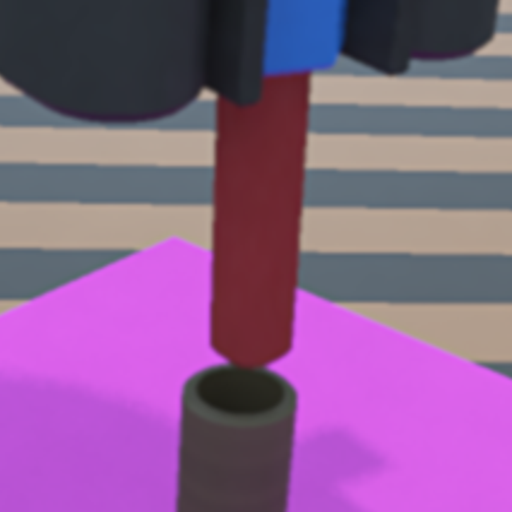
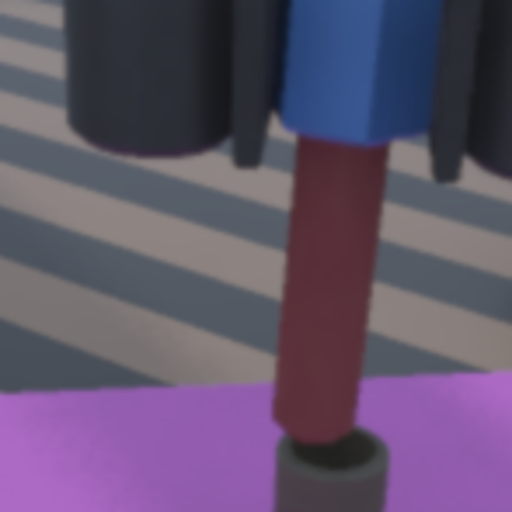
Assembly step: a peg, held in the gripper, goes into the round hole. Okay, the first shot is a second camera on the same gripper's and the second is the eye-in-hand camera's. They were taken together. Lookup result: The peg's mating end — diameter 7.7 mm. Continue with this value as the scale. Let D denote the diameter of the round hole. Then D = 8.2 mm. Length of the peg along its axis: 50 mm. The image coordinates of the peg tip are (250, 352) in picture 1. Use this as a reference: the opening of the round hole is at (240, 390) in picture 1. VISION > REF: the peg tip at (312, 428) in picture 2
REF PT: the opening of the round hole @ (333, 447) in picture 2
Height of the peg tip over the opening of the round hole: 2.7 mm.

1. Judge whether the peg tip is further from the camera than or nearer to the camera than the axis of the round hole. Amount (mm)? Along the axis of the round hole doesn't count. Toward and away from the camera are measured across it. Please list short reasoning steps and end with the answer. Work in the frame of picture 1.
Picture 1: tip at (250, 352), round hole at (240, 390)
Picture 2: tip at (312, 428), round hole at (333, 447)
Let g be the gap along the axis, d the offset away from picture 1's camera, and s the offset to the right in picture 1
s ≈ 0.7 mm
In picture 1 it looks 3.5 mm out along the axis: 0.85 g + 0.53 d = 3.5
In picture 2 it looks 1.6 mm out along the axis: 0.86 g - 0.4 d + 0.32 s = 1.6
Solving: g = 2.7 mm, d = 2.3 mm
So: further, 2.3 mm
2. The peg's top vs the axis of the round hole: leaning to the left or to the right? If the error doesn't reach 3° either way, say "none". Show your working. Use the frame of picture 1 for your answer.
Tip at (250, 352)
20 mm back along its center line: (260, 149)
If it were straight, that would be at (266, 147)
The difference has a component of 5.5 px to the left
At about 11.94 px/mm, that's 5.5 / 11.94 = 0.5 mm
Its top leans asin(0.5 / 20) = 1° that way, so its tip points to the right
So: none
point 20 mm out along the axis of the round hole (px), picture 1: (255, 187)
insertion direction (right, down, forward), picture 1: [-0.06, 0.86, 0.51]
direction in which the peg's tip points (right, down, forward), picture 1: [-0.04, 0.84, 0.54]
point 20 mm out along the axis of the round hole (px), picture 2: (348, 247)
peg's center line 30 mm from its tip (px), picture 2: (347, 106)
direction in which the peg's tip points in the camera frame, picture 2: [-0.10, 0.86, 0.50]
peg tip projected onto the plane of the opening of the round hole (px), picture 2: (310, 453)
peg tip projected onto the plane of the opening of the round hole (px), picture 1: (248, 377)
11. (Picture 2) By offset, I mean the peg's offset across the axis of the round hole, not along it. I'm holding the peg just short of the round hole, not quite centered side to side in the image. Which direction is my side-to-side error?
Leftward.
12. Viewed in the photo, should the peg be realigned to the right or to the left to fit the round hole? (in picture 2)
Right
